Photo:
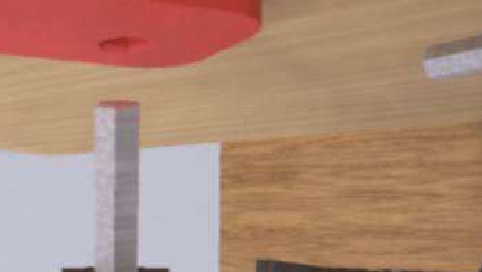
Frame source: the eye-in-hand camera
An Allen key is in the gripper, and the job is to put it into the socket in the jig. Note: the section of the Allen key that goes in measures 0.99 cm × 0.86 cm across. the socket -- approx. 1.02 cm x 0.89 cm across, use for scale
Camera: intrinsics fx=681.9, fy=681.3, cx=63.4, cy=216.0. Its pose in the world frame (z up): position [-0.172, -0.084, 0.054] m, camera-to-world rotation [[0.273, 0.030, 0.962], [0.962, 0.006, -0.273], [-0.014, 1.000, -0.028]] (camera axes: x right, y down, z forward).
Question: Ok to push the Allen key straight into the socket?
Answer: No. Tilt the Allen key's tail end 18° nearer to the camera, pivoting on its tip. Move the Allen key 1 mm to the right and 3 mm further from the camera. Then push it straight in.
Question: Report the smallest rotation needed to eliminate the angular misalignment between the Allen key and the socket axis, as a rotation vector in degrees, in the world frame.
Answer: [-3, -18, 0]
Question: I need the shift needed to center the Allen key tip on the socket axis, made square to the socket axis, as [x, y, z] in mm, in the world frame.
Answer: [3.1, 0.9, 0.0]
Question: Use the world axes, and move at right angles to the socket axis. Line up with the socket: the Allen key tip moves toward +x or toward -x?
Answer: +x
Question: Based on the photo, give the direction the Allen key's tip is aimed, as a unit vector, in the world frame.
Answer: [-0.31, 0.06, -0.95]
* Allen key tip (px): [117, 102]
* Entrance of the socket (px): [125, 45]
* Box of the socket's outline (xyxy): [103, 38, 147, 51]
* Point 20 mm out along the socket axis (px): [124, 142]
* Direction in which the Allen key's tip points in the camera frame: [-0.02, -0.96, -0.29]
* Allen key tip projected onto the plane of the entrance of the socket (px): [118, 41]
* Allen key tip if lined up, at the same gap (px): [125, 105]
